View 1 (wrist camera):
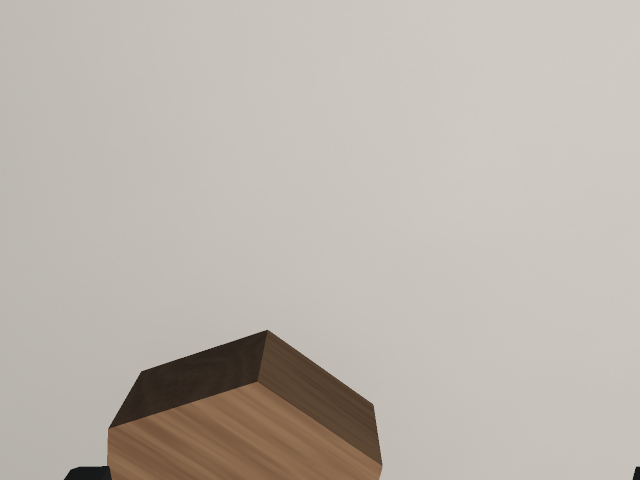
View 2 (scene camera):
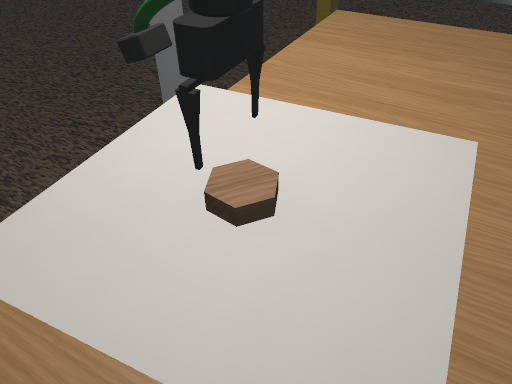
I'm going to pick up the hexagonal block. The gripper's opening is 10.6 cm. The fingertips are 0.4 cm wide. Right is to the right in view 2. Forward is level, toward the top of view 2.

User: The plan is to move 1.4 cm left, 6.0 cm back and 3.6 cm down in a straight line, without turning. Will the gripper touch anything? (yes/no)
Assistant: yes
